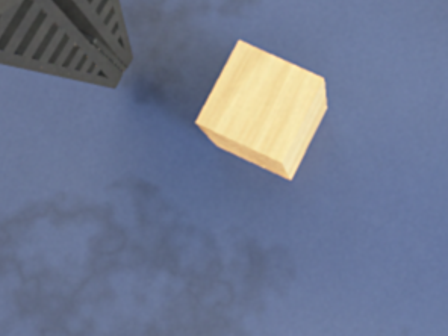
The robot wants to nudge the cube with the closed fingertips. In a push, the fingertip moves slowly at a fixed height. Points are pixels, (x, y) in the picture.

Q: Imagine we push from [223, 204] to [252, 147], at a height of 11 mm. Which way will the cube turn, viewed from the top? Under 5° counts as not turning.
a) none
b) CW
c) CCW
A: a
